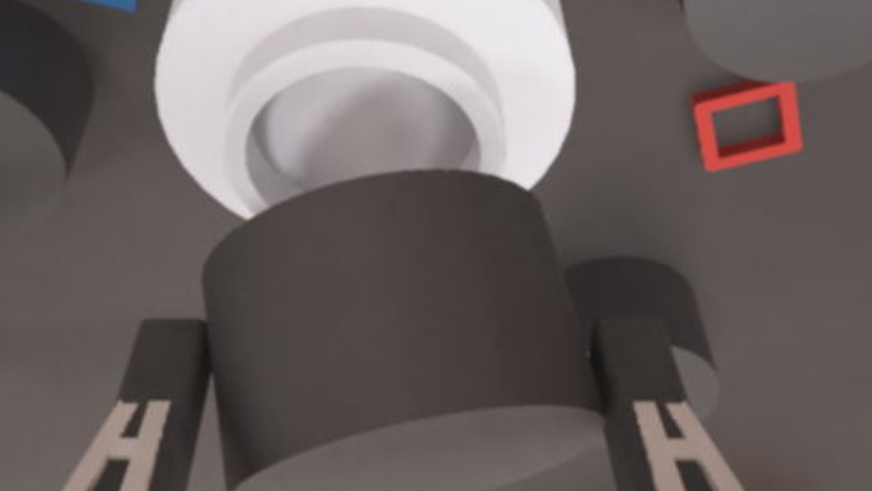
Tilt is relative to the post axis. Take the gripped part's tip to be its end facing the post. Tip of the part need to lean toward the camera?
No
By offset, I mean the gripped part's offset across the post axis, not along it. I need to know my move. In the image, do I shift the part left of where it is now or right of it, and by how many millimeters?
Left of it, 2.3 mm
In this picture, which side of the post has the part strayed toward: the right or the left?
It has strayed toward the right.
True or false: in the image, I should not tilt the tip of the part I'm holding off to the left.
True
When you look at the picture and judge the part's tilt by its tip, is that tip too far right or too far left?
The tip is too far left.
